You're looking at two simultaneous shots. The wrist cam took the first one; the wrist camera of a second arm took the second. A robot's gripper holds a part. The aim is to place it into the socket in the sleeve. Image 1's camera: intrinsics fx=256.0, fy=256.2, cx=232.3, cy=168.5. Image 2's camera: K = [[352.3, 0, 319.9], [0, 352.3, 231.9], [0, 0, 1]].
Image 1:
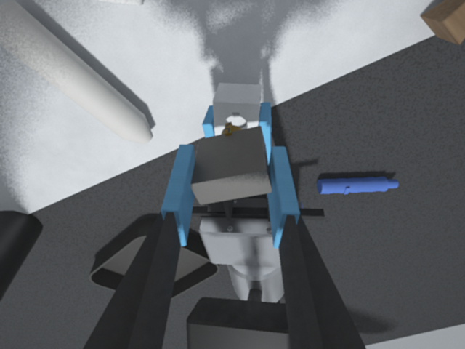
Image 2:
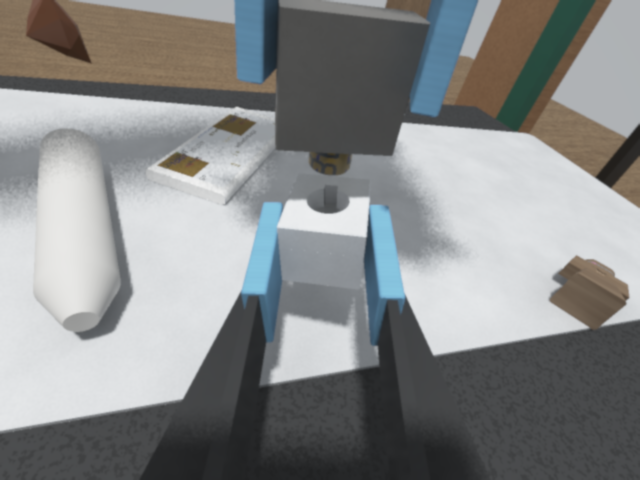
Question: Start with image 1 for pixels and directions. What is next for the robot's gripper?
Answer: Tilt the part's tail end 6.1° to the left, pivoting on its tip. Twist it 15.3° clockwise, as seen from its tail end. Shift the part 1 mm to the right and 2 mm further from the camera. Then guide it straight in.
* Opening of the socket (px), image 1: (235, 125)
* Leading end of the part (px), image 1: (232, 134)
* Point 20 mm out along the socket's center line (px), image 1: (231, 146)
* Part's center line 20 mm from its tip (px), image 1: (232, 157)
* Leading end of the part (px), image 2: (329, 164)
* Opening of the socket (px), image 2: (328, 200)
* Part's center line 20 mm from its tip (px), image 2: (339, 100)
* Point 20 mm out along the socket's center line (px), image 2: (329, 144)
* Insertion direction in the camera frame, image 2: [-0.01, 0.75, 0.66]
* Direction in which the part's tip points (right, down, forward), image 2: [-0.12, 0.74, 0.66]
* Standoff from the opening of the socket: 12 mm
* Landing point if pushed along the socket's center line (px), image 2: (328, 196)
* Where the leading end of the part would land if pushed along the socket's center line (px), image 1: (235, 122)
